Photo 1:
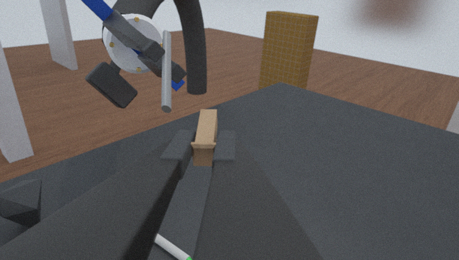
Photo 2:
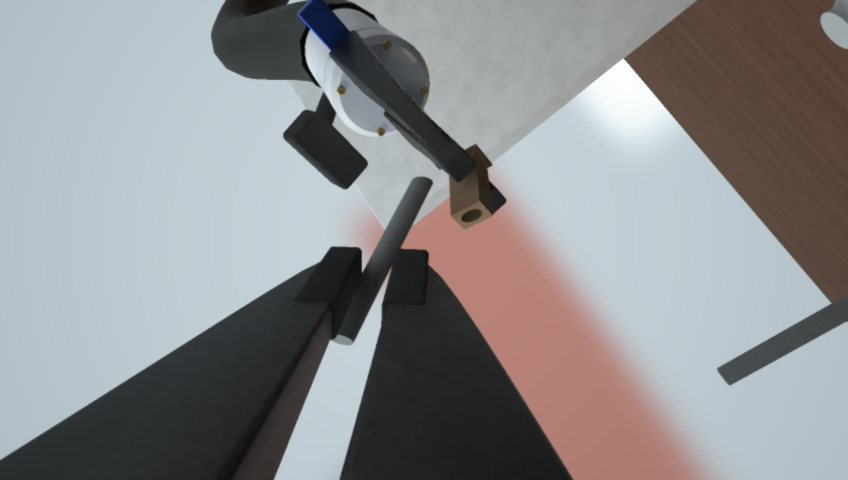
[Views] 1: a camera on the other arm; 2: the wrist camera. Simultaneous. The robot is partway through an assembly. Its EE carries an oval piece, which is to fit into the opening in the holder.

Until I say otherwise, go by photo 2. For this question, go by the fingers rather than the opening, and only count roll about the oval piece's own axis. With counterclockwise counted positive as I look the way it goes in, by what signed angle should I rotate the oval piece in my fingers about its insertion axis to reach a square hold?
-27°

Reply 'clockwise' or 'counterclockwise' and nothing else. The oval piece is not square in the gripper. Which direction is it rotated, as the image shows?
counterclockwise

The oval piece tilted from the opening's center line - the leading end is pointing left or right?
Right

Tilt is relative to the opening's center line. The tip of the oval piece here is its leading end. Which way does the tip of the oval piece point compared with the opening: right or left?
Right

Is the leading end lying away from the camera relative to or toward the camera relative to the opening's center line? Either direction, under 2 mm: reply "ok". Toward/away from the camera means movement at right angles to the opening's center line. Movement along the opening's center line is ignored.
Toward

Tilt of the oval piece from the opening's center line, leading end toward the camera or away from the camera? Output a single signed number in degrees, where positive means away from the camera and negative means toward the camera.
-4

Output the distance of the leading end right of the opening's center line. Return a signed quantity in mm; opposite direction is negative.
-16.5

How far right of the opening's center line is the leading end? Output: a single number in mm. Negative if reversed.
-16.5

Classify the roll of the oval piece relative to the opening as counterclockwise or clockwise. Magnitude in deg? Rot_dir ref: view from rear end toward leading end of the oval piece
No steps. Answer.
Clockwise, 11°

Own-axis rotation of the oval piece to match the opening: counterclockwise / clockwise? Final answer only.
Counterclockwise
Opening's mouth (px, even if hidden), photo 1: x=209, y=117
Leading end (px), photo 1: x=166, y=109
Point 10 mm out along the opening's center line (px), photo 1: x=210, y=107
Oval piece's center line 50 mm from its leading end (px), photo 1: x=166, y=46
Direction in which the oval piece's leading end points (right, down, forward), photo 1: [0.10, 0.86, -0.50]
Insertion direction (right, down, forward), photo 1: [-0.03, 0.65, -0.76]
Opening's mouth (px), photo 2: x=471, y=215
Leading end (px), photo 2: x=422, y=182
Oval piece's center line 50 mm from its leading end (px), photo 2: x=358, y=305
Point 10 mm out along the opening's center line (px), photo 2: x=473, y=236
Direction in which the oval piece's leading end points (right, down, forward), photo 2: [0.35, -0.74, 0.57]
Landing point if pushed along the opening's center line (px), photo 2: x=422, y=177
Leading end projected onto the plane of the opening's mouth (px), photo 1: x=165, y=111

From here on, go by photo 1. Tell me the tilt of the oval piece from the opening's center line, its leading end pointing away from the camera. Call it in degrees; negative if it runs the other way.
17

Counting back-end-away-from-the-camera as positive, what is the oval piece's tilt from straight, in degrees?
-17 degrees
